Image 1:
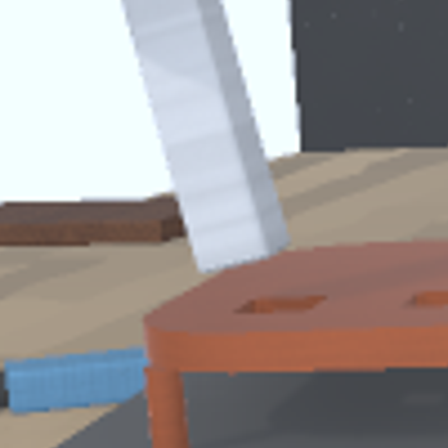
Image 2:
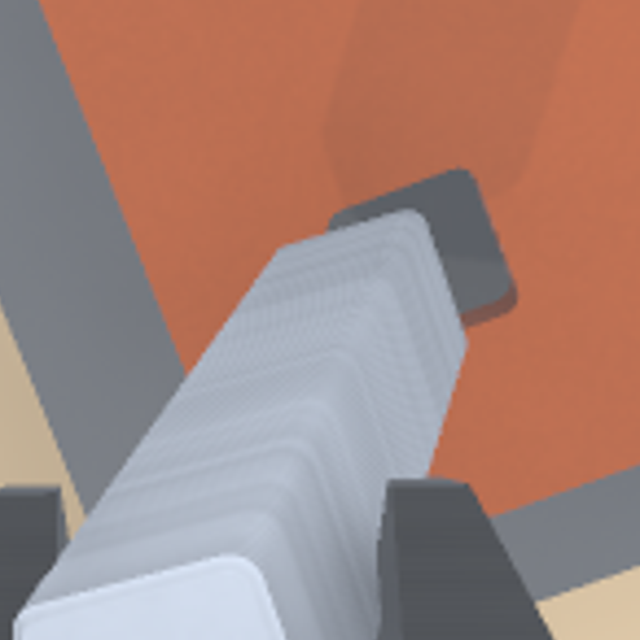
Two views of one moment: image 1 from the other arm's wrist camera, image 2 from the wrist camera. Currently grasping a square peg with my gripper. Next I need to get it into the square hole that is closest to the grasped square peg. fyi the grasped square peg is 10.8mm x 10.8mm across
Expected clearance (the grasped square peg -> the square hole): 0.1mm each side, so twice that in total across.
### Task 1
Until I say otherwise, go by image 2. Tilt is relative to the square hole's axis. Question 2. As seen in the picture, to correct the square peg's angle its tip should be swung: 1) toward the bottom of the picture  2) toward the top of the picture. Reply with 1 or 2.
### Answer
1
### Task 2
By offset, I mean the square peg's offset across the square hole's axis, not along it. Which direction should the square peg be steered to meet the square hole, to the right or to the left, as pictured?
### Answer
It should be steered to the right.
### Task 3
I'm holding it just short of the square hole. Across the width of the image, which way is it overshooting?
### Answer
To the left.
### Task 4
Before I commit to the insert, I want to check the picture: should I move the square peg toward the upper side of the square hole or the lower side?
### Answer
Move it toward the upper side in the picture.
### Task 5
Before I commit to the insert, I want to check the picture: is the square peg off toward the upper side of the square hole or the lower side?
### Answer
It's off toward the lower side in the picture.
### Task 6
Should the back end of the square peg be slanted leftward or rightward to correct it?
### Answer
It should be slanted rightward.
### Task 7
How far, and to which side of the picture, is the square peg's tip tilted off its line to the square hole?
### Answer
10° to the right
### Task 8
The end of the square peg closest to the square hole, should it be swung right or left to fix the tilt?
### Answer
It should be swung left.
